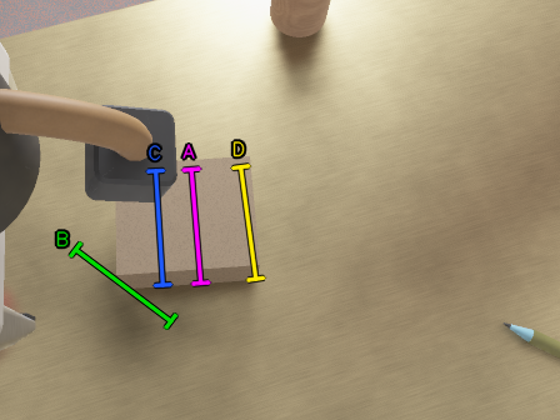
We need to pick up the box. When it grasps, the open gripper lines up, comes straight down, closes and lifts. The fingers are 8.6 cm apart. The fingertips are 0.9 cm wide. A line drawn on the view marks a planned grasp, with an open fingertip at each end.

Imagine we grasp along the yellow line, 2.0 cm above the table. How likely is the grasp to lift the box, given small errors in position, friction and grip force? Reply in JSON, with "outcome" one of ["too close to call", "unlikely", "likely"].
{"outcome": "likely"}
